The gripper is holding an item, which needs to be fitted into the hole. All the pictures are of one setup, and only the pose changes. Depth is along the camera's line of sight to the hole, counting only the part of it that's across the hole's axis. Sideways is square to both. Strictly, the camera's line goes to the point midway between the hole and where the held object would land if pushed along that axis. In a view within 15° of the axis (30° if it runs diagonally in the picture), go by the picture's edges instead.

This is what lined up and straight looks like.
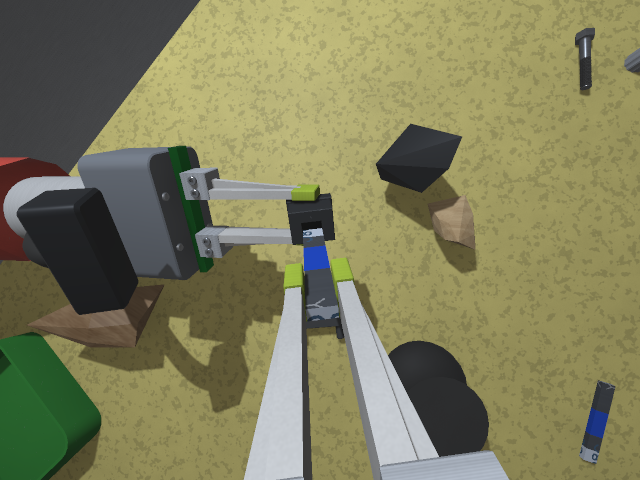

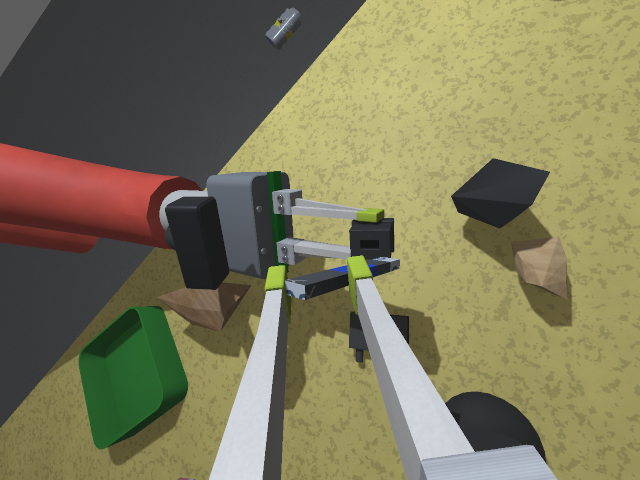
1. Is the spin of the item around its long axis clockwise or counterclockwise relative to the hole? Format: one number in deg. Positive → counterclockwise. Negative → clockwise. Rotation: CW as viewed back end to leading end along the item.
0
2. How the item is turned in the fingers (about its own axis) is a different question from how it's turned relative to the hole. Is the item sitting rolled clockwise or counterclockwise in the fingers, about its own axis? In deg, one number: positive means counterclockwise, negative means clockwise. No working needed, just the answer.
-10
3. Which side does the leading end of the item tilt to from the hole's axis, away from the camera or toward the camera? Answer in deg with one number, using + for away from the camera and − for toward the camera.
5
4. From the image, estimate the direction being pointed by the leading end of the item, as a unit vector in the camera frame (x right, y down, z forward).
[0.66, -0.07, 0.75]

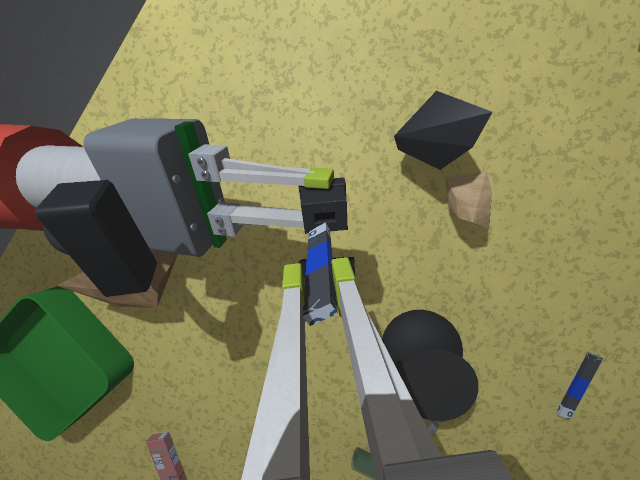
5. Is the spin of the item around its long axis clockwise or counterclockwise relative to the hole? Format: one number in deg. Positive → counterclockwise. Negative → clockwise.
25
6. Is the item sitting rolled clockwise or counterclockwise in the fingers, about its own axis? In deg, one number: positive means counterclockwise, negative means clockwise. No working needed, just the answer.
24
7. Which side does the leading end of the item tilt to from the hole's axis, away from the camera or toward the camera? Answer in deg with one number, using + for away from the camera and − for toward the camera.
10
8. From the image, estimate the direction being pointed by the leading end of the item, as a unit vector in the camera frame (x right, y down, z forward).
[0.00, -0.43, 0.90]

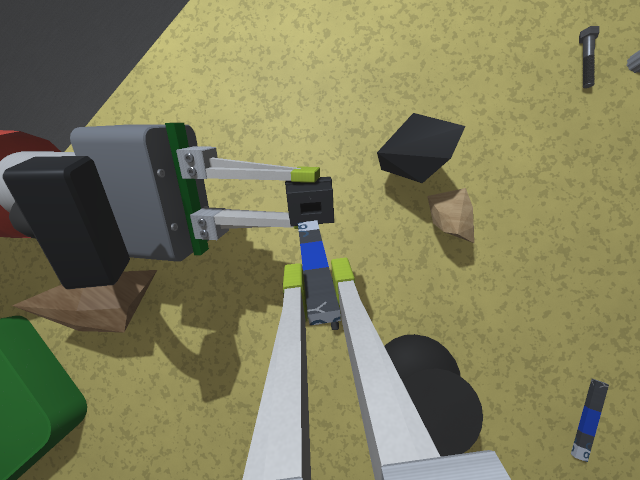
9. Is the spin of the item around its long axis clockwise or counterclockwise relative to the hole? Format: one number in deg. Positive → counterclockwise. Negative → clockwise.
2
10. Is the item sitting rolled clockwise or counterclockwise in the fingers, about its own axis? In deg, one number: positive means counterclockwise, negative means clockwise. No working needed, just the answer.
0
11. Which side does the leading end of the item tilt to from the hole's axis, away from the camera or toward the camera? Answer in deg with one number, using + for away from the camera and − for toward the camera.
-6
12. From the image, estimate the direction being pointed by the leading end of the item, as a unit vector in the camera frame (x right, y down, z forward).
[-0.12, -0.48, 0.87]

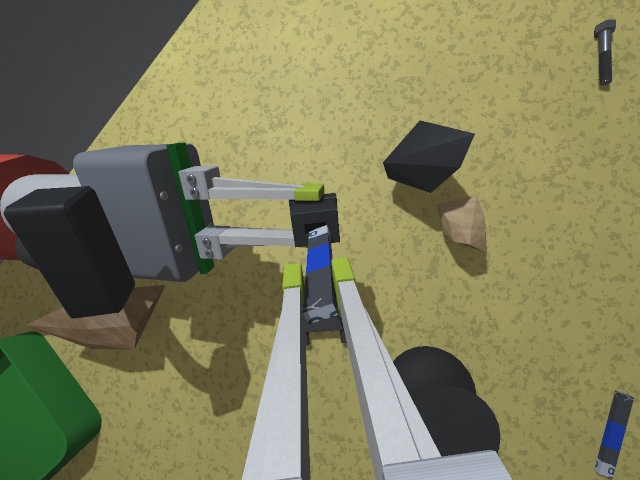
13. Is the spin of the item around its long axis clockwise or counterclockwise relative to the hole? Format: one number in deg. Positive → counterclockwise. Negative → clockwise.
16
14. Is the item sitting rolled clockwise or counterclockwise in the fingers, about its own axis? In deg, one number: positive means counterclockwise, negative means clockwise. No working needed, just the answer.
16
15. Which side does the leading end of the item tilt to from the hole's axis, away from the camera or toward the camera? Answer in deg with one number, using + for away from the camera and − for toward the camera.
0
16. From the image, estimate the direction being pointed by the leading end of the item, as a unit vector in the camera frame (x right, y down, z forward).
[0.00, -0.41, 0.91]

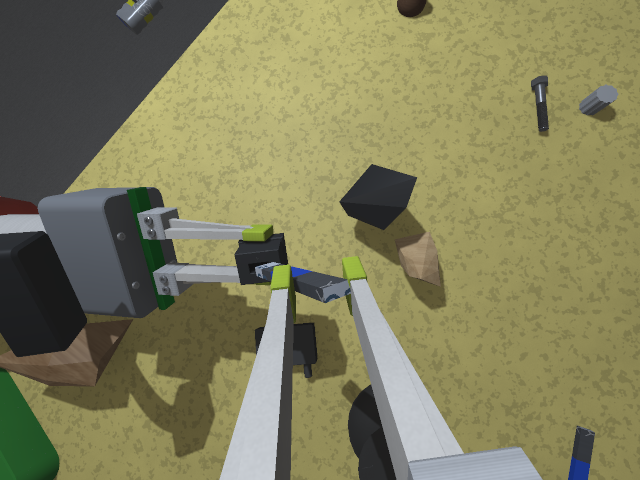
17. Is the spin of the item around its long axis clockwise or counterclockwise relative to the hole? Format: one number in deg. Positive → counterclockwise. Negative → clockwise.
0
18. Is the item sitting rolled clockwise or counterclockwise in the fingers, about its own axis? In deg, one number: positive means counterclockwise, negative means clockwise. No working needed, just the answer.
3
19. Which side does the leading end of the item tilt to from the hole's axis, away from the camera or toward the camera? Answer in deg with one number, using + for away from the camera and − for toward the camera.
25
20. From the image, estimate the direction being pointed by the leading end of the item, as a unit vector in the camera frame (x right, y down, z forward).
[-0.51, -0.02, 0.86]

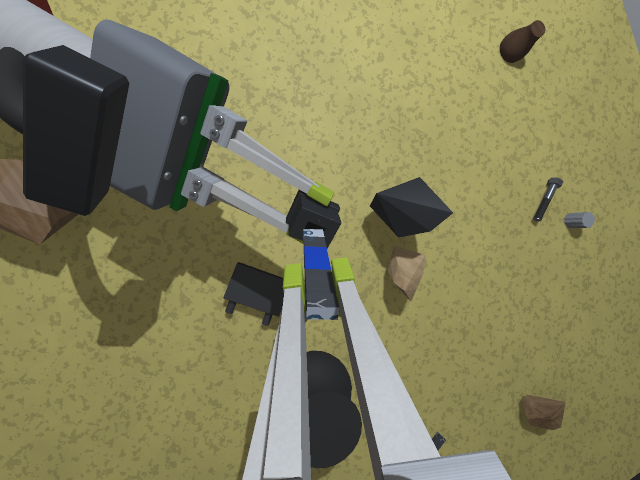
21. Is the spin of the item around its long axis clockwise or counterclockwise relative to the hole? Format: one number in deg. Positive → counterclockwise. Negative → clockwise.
20
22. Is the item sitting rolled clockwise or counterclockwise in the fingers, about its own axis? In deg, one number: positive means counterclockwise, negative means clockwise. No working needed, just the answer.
-10
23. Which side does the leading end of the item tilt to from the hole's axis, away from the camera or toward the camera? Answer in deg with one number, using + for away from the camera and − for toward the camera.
6
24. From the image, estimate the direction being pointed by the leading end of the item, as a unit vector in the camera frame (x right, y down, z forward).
[-0.07, -0.40, 0.91]

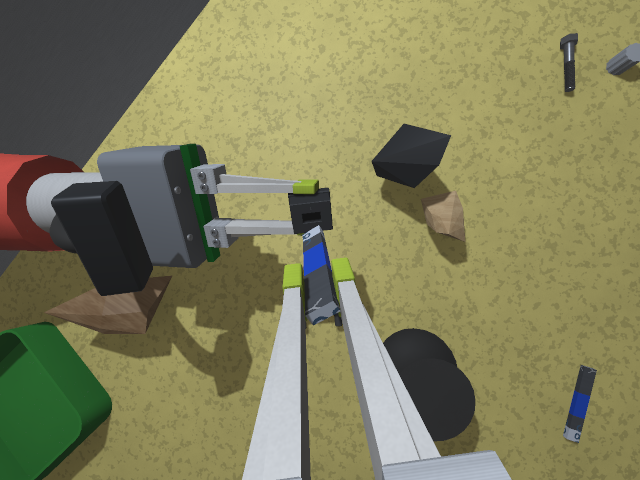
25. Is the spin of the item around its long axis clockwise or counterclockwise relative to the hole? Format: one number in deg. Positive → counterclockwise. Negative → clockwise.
25
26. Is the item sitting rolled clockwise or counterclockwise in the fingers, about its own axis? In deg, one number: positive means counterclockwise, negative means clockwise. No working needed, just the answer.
25
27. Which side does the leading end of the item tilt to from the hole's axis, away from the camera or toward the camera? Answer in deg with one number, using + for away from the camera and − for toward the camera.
0
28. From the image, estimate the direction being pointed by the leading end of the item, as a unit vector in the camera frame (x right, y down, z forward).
[-0.07, -0.40, 0.91]
